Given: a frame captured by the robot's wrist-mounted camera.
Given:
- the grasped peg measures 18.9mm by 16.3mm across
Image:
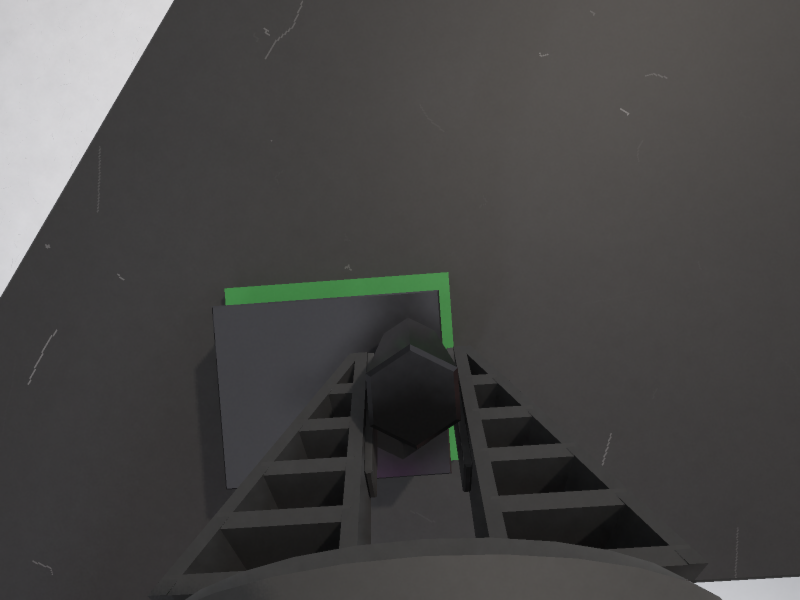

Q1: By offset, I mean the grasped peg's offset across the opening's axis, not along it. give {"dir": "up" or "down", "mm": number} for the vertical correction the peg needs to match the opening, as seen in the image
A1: {"dir": "down", "mm": 28.5}
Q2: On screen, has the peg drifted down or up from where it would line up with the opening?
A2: Up
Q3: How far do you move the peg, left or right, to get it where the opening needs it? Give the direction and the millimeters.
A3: 3.0 mm left
